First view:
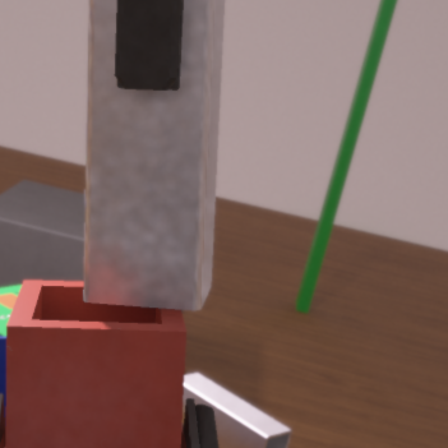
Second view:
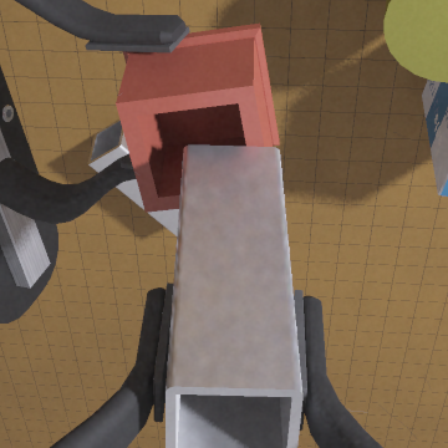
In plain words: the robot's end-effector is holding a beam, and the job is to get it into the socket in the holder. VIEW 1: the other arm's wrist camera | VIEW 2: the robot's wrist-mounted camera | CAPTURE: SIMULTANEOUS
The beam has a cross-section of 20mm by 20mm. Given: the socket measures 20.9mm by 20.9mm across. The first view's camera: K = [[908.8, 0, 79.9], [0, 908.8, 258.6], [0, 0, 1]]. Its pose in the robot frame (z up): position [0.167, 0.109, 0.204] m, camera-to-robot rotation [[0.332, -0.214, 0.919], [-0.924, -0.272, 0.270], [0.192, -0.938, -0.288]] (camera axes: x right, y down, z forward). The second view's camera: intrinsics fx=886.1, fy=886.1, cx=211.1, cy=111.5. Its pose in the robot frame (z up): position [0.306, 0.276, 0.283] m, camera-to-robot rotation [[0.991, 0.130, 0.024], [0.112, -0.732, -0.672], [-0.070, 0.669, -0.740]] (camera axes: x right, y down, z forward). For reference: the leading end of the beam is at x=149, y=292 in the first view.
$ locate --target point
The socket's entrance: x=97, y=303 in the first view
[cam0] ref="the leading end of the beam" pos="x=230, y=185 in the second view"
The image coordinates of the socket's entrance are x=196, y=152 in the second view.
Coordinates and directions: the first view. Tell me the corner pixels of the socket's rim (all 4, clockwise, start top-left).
x=41, y=285, x=156, y=289, x=162, y=324, x=31, y=319
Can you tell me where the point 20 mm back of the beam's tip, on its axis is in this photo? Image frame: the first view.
x=153, y=179
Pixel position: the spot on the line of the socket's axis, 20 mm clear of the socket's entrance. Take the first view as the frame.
x=101, y=187
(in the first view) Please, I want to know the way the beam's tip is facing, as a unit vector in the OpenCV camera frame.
[-0.02, 0.98, 0.20]
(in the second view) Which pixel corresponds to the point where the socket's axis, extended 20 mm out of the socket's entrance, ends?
x=190, y=212
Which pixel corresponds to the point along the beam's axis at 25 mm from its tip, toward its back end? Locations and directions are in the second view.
x=230, y=263
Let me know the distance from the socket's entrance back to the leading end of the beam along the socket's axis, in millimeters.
1
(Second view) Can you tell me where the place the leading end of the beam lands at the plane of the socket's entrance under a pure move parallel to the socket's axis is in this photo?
x=230, y=183
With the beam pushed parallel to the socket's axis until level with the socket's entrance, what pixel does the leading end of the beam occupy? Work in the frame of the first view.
x=149, y=296
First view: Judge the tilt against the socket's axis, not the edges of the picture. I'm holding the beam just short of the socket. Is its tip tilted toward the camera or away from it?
Toward the camera.
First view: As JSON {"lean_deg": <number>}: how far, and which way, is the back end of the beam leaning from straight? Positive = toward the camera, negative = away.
{"lean_deg": -2.0}
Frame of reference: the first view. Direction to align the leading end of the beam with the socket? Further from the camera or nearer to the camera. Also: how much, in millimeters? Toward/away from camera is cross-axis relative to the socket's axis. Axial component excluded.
6 mm nearer
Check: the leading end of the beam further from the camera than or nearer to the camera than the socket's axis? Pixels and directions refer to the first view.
further
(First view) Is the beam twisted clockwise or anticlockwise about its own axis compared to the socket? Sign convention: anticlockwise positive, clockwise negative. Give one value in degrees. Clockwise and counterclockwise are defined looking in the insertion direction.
-11.4
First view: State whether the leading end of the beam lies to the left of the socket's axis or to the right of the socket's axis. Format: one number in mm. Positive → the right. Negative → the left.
9
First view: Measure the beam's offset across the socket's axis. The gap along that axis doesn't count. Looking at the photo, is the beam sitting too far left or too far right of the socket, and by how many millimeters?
Too far right, 9 mm
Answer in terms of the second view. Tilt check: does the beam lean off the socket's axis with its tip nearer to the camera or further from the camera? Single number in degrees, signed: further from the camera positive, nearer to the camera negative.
0.8
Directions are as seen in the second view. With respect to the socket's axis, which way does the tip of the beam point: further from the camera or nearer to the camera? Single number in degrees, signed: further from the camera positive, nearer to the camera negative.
0.8
